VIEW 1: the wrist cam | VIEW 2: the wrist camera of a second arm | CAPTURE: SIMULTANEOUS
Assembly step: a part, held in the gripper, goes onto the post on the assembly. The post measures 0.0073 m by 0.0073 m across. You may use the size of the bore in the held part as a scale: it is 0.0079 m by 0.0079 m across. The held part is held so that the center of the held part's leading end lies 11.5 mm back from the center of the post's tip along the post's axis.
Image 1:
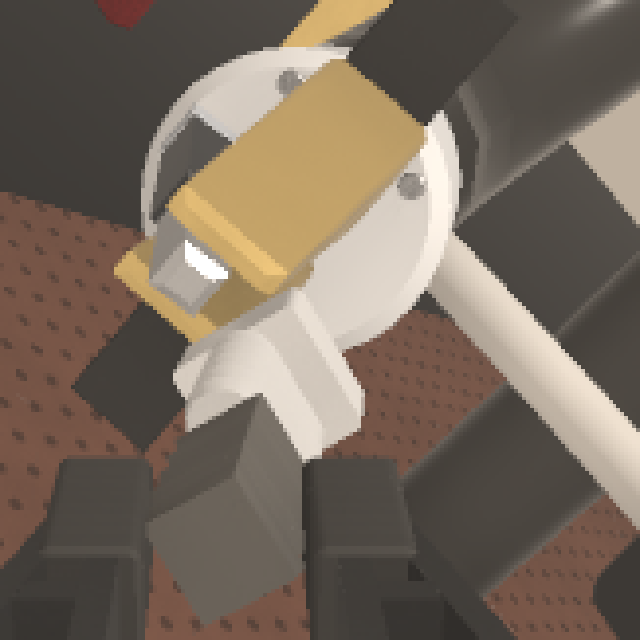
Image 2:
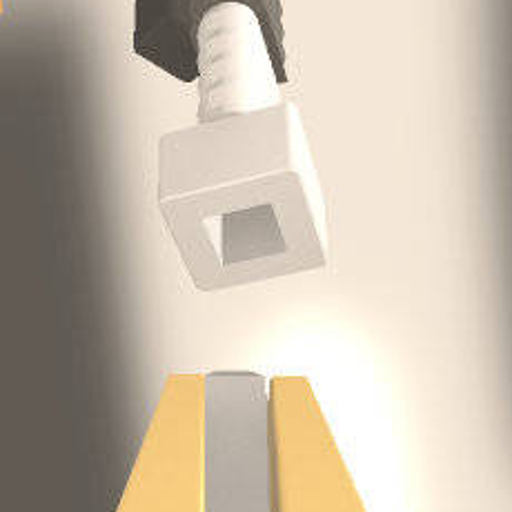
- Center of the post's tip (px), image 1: (188, 282)
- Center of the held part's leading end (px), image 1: (275, 373)
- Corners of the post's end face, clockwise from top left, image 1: (185, 260), (212, 280), (191, 305), (164, 285)
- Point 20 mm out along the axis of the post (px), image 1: (183, 339)
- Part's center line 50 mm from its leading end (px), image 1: (222, 539)
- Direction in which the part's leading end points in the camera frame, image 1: [0.12, -0.19, 0.98]
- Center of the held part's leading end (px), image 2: (245, 235)
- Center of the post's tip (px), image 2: (232, 379)
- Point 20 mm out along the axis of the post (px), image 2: (231, 239)
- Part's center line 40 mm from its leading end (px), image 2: (237, 13)
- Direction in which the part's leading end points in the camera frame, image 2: [0.00, 0.85, -0.53]
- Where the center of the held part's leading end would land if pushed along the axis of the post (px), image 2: (246, 322)
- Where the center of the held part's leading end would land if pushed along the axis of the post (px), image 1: (272, 339)

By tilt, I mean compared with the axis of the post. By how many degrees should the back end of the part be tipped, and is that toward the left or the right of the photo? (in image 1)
7°, toward the right.

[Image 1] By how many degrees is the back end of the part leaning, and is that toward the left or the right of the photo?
7°, toward the left.

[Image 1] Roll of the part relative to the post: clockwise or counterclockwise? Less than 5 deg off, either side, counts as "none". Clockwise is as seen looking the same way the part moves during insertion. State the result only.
Clockwise

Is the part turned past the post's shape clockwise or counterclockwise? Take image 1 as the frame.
clockwise

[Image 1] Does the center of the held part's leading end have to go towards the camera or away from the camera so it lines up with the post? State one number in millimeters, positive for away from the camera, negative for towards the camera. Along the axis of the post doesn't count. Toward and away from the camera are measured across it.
-7.5

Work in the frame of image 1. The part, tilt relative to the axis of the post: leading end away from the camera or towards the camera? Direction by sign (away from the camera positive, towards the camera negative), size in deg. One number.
5

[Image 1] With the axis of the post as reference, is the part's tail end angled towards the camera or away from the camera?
Towards

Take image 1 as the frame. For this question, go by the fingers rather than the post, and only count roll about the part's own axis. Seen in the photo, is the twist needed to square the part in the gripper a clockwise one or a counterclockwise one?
It's a clockwise twist.

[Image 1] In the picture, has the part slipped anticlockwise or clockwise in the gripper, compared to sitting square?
anticlockwise

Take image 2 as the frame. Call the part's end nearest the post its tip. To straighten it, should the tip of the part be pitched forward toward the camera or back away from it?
The tip should be pitched back away from the camera.
